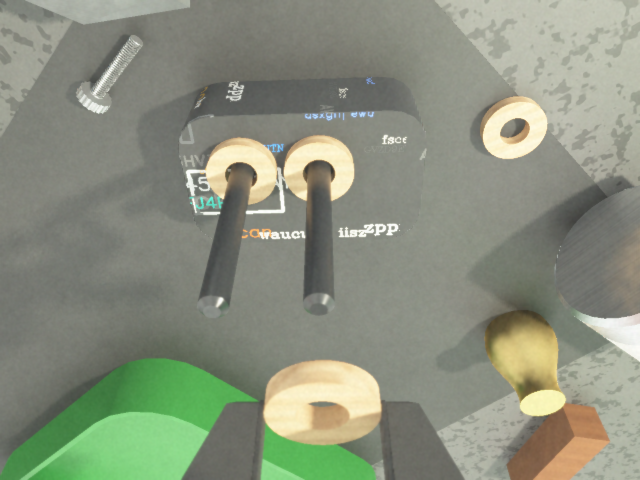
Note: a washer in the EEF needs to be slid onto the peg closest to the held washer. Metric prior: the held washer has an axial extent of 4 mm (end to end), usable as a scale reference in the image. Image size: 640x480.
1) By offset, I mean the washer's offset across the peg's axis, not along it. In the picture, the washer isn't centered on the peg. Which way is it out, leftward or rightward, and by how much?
Rightward, 1 mm

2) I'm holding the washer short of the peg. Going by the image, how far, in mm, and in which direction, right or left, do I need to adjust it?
1 mm, left

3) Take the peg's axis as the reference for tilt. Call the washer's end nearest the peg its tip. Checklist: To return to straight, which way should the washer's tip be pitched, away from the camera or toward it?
The tip should be pitched 2.7° away from the camera.

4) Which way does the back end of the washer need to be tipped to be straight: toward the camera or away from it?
The back end needs to be tipped toward the camera.

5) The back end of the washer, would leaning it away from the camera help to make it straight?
No
